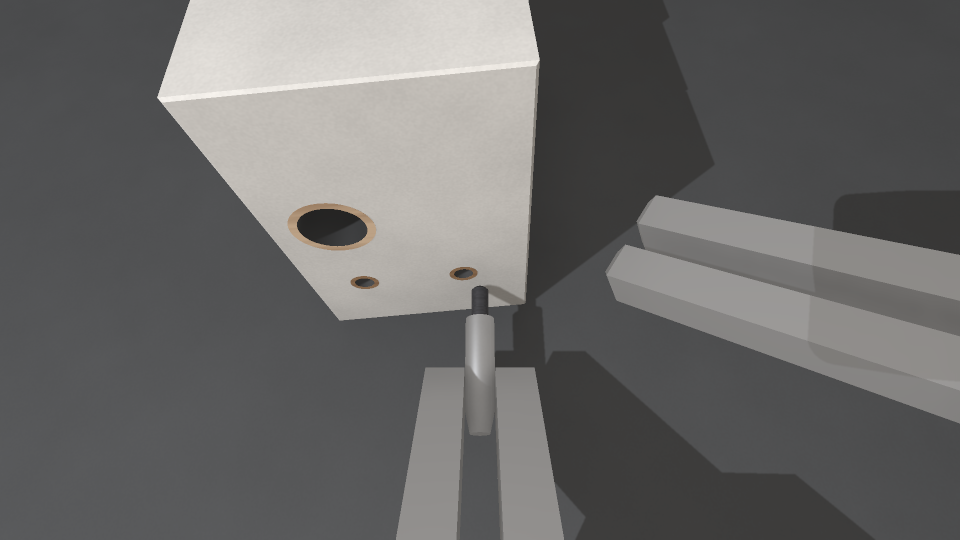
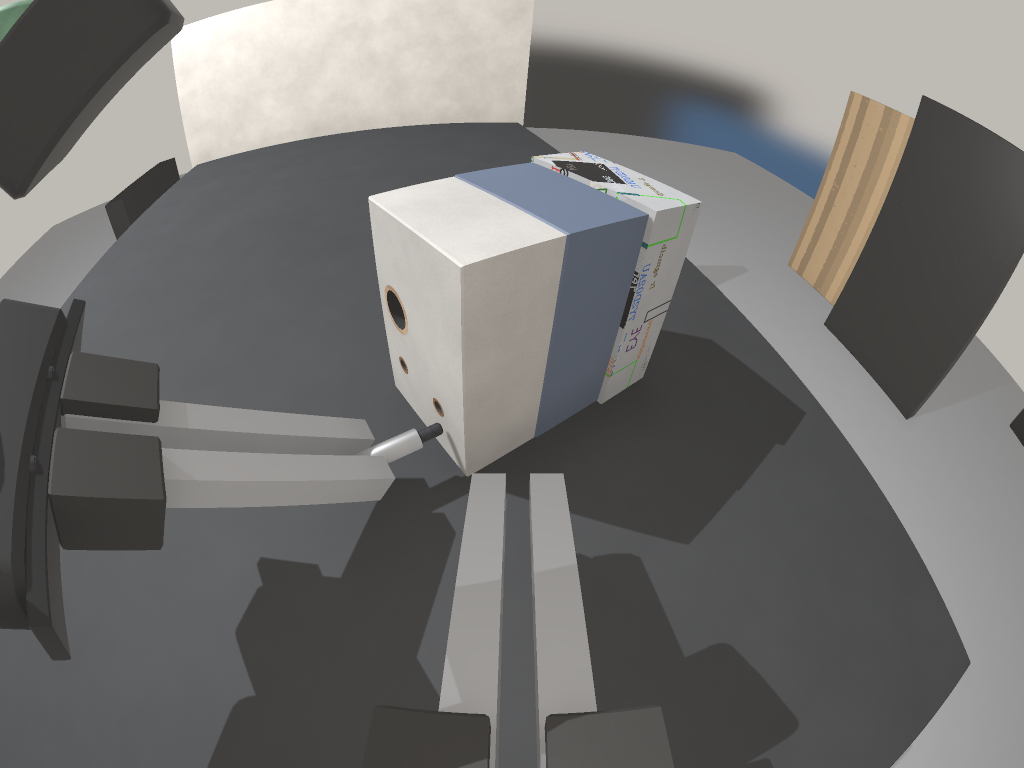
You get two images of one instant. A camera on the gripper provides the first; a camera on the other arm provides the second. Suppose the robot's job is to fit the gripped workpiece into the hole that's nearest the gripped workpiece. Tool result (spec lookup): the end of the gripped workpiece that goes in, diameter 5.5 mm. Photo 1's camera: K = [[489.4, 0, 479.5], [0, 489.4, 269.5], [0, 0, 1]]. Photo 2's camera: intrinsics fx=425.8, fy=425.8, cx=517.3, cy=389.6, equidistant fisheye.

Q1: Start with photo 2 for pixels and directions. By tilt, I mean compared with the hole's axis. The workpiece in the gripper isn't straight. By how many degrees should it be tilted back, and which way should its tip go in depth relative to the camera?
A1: 3°, tip away from the camera
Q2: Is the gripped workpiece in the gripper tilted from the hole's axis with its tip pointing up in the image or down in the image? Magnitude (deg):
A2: down, 3°
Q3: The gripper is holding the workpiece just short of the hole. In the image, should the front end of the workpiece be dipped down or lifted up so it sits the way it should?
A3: up
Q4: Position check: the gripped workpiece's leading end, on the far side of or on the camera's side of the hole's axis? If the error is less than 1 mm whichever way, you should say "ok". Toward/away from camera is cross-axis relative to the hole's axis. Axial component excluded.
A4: far side
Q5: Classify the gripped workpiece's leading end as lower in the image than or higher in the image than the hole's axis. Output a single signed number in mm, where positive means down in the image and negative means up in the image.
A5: 8.2
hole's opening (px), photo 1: (463, 273)
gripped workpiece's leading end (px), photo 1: (480, 288)
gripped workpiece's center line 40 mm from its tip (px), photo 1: (480, 412)
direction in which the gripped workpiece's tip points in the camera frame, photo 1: [0.00, -0.88, 0.47]
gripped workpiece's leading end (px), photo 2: (441, 427)
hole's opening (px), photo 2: (438, 407)
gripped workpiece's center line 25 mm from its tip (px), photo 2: (388, 451)
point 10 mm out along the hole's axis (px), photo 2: (417, 417)
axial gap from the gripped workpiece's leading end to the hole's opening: 2.0 mm
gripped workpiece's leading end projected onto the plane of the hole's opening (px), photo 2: (445, 425)
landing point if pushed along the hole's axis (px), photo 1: (479, 282)
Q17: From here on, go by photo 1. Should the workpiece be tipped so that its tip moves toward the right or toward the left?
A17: Its tip should move toward the left.
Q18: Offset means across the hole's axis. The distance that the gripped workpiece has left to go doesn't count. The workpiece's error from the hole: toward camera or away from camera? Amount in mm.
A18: Away from camera, 7.3 mm.
